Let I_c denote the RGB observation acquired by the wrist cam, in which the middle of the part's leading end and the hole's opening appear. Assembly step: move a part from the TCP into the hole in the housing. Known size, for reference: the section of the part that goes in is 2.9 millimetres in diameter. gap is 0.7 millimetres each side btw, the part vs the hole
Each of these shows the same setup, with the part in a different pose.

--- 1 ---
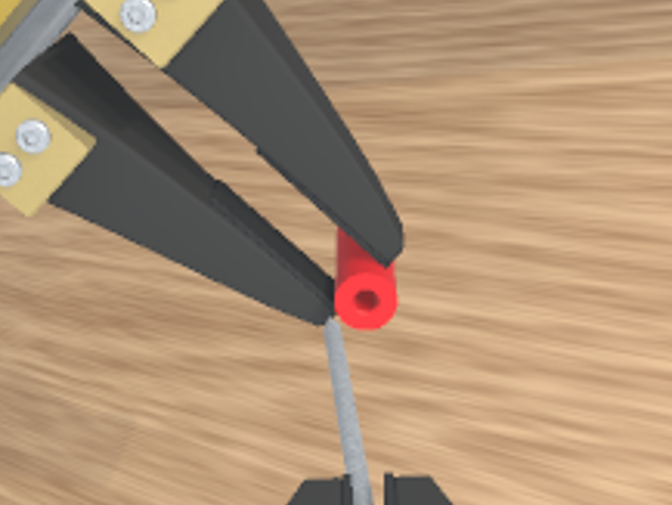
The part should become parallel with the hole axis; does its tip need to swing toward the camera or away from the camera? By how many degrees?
0 degrees
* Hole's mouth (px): [366, 302]

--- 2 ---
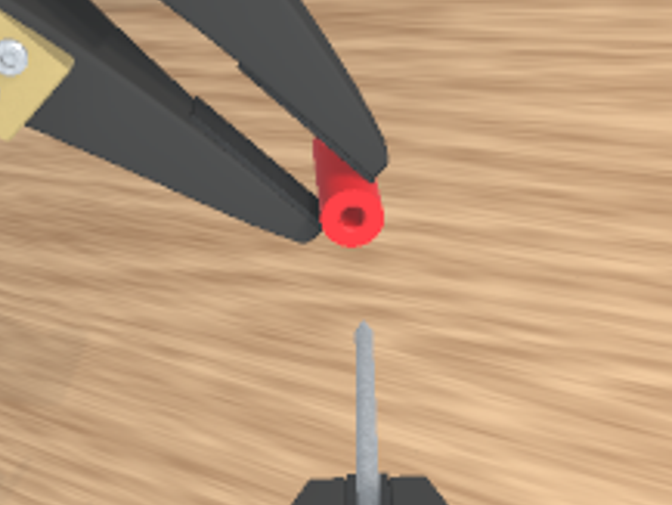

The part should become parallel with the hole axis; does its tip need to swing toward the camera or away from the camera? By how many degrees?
Toward, 6 degrees
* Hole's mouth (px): [352, 218]
